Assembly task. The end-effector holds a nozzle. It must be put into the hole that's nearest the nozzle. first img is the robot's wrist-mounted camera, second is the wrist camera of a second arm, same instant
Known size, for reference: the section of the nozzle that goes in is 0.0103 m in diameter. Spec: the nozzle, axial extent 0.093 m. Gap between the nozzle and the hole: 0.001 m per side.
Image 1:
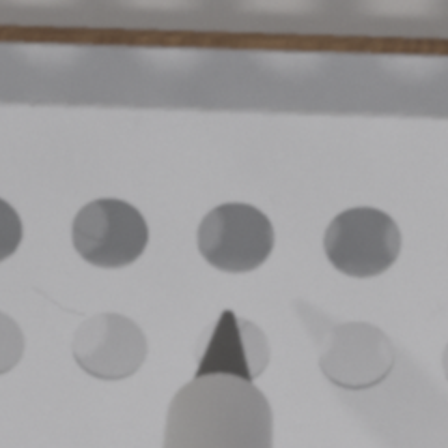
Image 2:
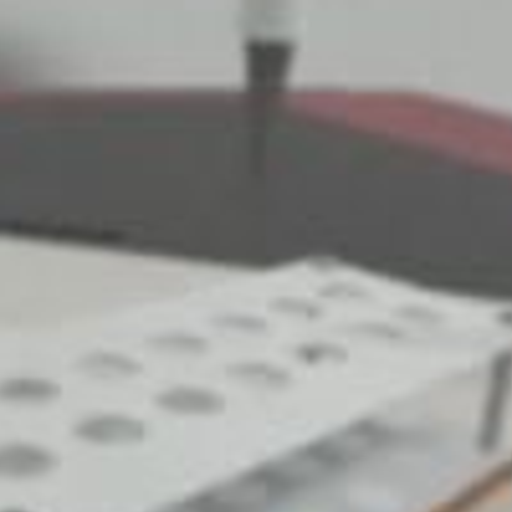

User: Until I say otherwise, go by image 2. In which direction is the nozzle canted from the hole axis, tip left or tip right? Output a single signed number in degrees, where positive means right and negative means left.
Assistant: 0
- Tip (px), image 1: (227, 316)
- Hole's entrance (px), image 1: (235, 238)
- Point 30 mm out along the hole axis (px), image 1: (229, 320)
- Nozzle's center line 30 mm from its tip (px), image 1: (220, 415)
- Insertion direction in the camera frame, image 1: [0.05, -0.38, 0.93]
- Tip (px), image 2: (254, 192)
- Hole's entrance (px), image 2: (239, 325)
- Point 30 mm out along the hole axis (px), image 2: (255, 181)
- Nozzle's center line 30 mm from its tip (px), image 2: (270, 40)
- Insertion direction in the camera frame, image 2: [-0.08, 0.96, 0.27]
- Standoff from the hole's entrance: 28 mm
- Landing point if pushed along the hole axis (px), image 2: (239, 326)
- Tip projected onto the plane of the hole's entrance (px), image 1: (233, 240)
